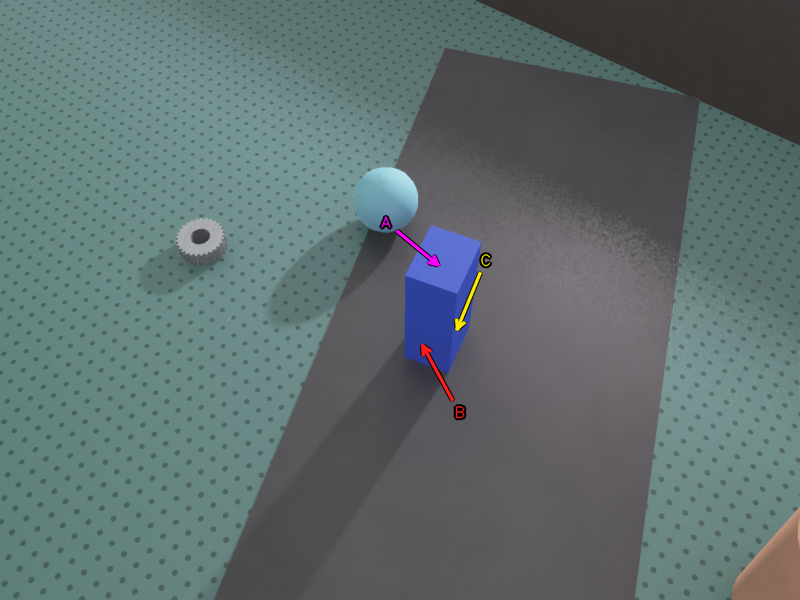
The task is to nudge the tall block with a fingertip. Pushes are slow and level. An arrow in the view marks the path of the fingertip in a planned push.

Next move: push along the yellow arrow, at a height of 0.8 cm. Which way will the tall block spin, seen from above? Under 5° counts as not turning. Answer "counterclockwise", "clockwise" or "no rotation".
clockwise
